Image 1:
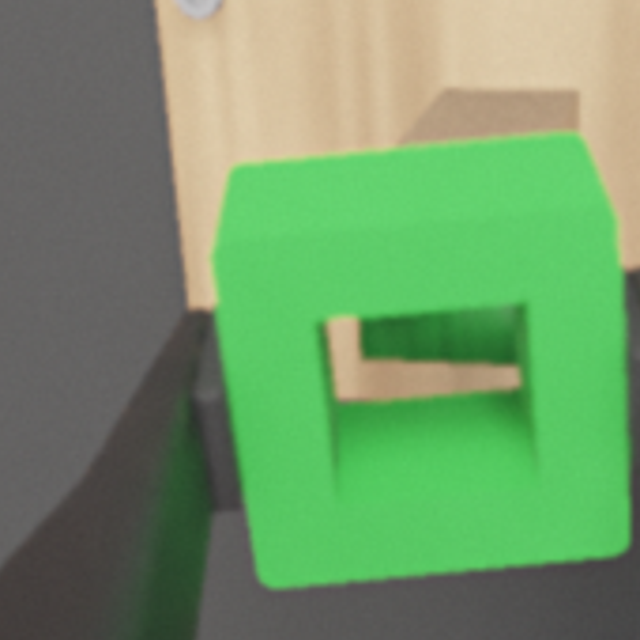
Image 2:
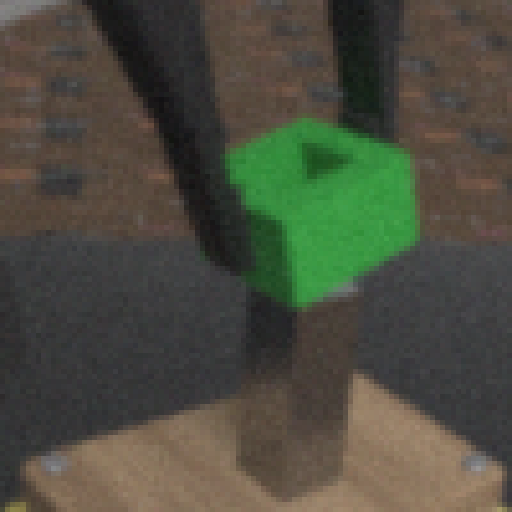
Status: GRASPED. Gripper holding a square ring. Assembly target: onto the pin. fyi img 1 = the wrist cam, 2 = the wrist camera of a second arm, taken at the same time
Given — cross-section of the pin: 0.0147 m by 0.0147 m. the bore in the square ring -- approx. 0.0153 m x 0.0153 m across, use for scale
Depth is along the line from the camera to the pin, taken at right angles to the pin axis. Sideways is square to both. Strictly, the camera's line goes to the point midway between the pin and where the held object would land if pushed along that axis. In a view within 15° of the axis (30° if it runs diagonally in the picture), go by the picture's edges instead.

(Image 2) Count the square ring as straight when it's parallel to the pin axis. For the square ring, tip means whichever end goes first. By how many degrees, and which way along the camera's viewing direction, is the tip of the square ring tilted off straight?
6° away from the camera
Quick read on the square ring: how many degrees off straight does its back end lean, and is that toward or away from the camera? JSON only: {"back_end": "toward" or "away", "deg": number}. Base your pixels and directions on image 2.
{"back_end": "toward", "deg": 6}
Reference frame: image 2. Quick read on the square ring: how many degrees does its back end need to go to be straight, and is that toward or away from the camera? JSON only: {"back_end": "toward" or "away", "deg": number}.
{"back_end": "away", "deg": 6}
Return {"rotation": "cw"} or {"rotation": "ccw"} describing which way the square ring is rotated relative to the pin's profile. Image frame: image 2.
{"rotation": "ccw"}
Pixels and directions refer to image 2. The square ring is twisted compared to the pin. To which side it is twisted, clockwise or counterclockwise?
Counterclockwise
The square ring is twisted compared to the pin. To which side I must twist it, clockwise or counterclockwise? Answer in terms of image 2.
Clockwise
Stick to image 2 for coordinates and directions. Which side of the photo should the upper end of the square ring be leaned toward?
The right.
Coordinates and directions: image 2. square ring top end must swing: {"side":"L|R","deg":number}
{"side":"R","deg":13}
